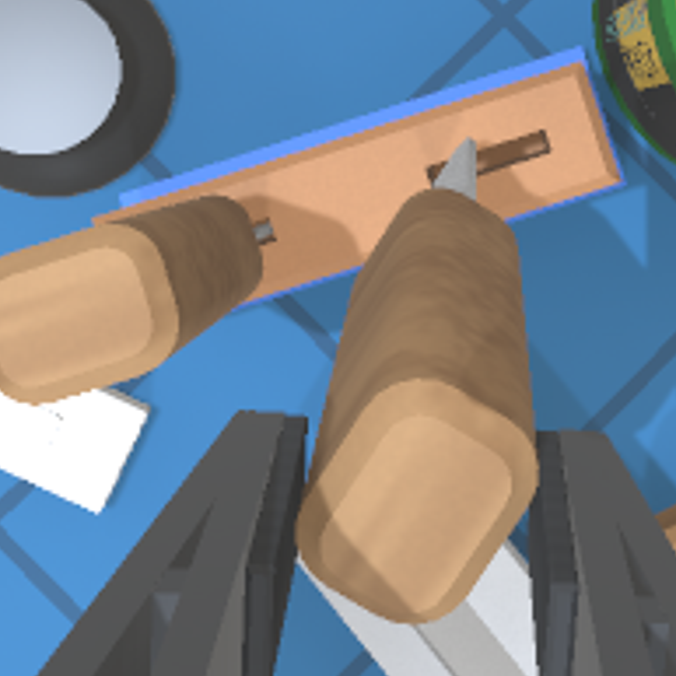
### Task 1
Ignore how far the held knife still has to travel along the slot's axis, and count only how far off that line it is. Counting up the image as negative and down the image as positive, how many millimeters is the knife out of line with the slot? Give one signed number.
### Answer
+1.7 mm
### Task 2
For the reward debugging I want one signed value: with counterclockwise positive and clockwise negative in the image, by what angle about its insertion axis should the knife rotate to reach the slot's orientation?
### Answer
-40°
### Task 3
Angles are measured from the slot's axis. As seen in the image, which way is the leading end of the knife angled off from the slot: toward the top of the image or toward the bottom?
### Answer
top
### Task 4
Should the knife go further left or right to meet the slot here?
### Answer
right
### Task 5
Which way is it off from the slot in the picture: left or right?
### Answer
Left
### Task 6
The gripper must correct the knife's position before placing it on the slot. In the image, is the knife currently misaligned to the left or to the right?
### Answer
To the left
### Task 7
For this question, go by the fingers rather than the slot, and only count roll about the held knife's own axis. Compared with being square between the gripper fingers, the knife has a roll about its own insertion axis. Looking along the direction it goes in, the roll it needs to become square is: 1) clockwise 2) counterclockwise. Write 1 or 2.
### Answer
2
